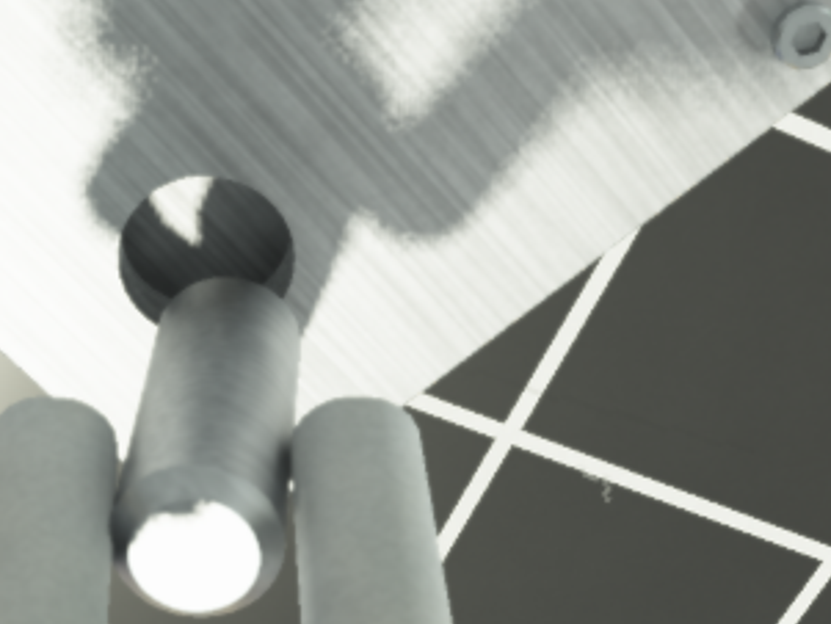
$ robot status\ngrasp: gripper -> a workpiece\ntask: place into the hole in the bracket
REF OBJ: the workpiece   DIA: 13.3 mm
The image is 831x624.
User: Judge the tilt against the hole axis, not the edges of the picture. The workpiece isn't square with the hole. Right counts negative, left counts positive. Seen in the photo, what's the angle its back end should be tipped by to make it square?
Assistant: -5°
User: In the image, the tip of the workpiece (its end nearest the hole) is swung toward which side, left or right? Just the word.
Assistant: right
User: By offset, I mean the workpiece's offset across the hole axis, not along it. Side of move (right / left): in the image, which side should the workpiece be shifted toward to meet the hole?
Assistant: Left
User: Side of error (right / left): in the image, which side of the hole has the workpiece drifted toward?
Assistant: Right
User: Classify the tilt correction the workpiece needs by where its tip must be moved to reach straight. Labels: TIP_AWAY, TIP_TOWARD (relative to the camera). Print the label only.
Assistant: TIP_TOWARD
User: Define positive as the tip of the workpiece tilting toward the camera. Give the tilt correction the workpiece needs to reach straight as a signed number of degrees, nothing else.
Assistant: 2
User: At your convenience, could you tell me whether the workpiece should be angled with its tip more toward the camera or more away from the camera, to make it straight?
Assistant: Toward
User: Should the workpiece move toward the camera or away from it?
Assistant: toward
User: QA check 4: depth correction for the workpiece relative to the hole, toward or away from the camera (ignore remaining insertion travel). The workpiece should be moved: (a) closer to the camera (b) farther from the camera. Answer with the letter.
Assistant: a
